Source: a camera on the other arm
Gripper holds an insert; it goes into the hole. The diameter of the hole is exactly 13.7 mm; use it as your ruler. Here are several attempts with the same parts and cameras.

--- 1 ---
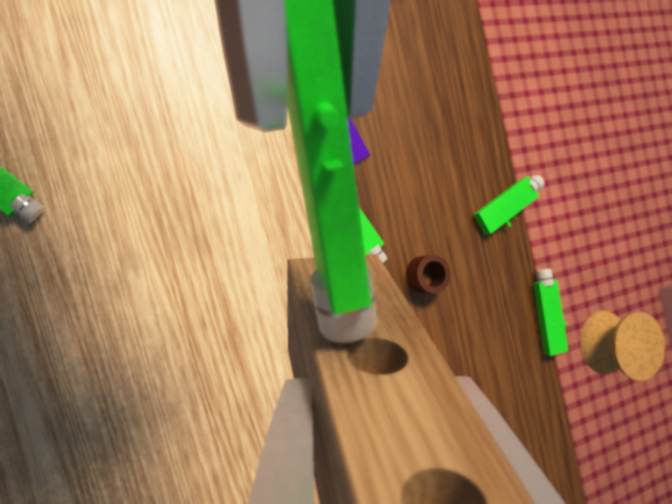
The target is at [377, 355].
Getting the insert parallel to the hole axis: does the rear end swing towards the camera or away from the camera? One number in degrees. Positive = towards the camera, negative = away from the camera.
-2.5
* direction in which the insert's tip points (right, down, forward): [0.14, 0.88, 0.45]

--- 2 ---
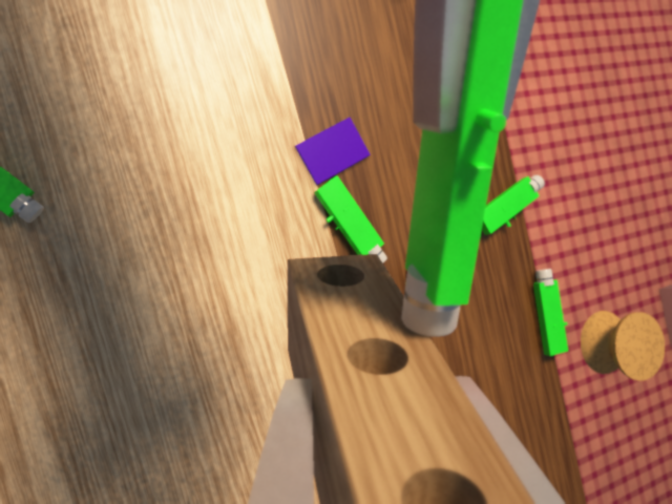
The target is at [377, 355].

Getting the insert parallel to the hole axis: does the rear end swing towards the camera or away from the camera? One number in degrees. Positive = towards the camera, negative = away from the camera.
2.5
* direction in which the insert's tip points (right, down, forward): [-0.07, 0.92, 0.39]

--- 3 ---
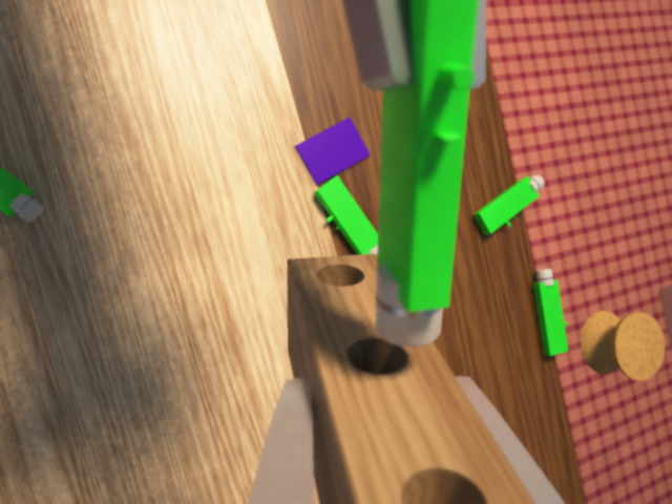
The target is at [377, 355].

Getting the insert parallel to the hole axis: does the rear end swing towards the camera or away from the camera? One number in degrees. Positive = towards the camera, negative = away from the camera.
1.1
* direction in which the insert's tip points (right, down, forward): [0.00, 0.92, 0.40]

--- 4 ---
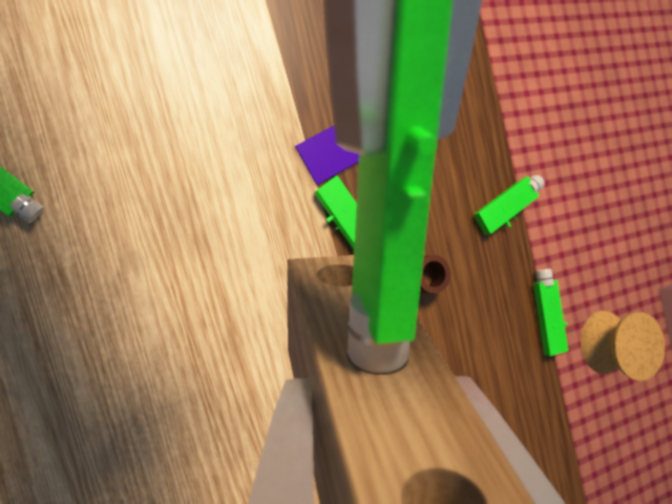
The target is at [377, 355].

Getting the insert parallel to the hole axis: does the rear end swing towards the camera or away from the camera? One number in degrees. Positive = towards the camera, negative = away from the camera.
0.0
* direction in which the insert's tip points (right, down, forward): [-0.03, 0.91, 0.42]

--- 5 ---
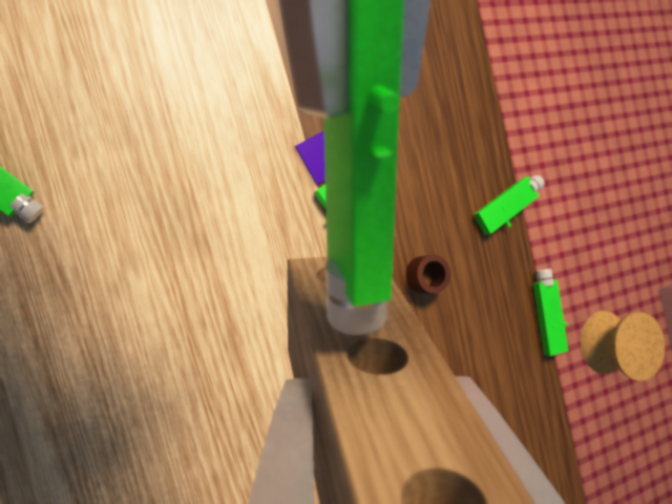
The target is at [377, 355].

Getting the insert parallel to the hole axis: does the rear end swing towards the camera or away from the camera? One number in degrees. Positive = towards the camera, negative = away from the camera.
-3.8
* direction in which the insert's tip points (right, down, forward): [0.01, 0.88, 0.48]

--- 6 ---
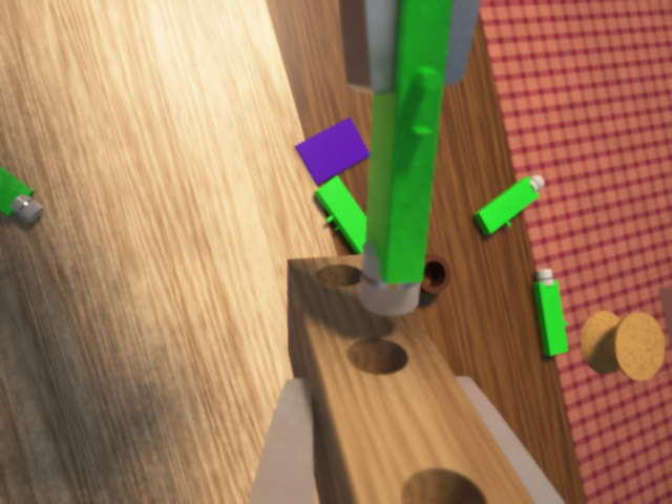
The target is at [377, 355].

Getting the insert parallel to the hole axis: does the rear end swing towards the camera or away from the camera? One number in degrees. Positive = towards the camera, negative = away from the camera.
-0.6
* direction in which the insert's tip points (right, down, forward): [-0.02, 0.90, 0.43]

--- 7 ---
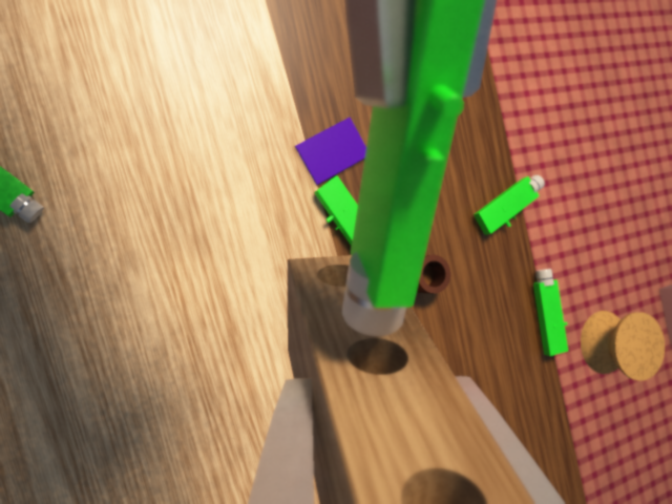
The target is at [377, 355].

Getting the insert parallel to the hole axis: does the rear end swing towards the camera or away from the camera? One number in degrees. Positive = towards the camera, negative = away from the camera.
-5.2
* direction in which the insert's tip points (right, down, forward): [-0.12, 0.85, 0.51]

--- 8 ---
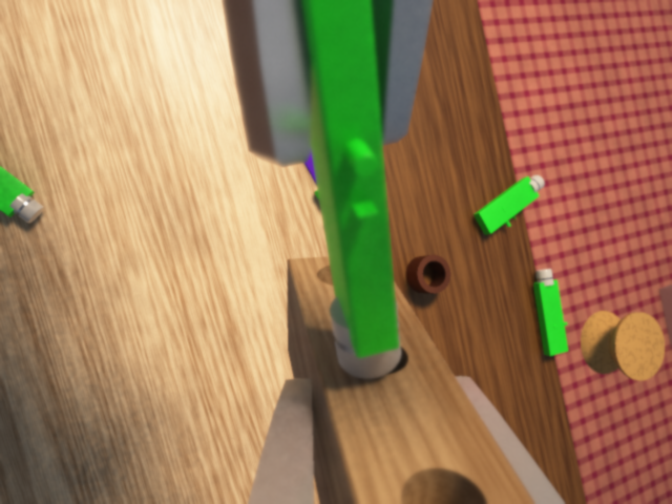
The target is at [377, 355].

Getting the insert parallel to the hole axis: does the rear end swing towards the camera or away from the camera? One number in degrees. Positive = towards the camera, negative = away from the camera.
-9.9
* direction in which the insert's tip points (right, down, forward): [0.13, 0.82, 0.55]
